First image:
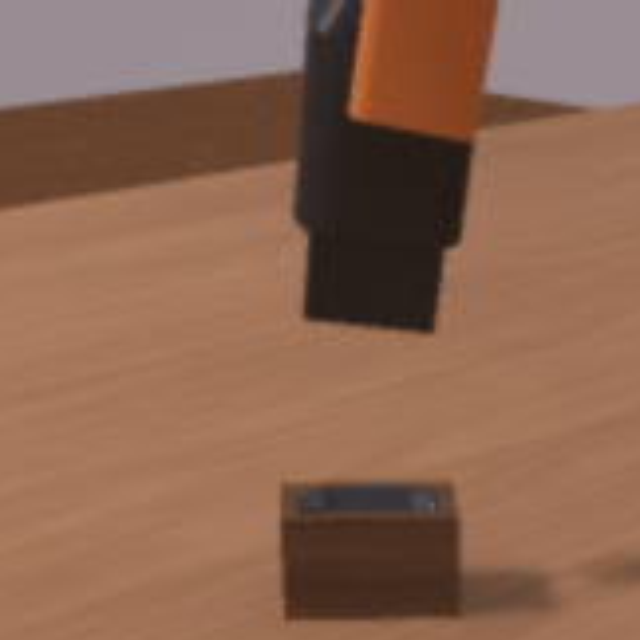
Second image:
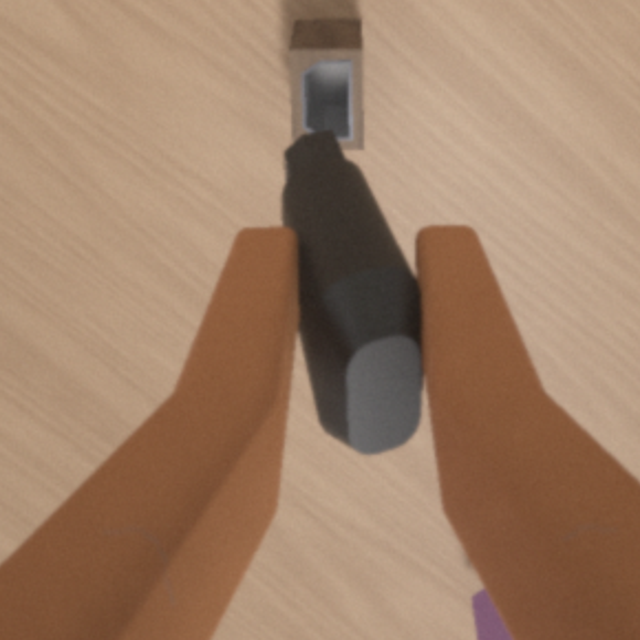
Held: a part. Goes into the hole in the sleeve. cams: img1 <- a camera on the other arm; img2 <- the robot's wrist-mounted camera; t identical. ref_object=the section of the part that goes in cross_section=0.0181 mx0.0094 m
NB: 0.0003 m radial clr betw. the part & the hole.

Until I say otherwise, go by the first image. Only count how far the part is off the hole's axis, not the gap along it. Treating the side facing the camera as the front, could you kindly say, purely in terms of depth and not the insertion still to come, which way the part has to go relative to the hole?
Toward the front
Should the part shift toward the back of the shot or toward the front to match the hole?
Toward the front
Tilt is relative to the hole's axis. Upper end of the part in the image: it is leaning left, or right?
right
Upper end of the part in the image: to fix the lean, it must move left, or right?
left
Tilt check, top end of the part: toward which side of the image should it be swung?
Left
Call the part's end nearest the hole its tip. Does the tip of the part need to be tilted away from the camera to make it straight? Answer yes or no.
no
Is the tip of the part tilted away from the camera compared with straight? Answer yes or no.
yes
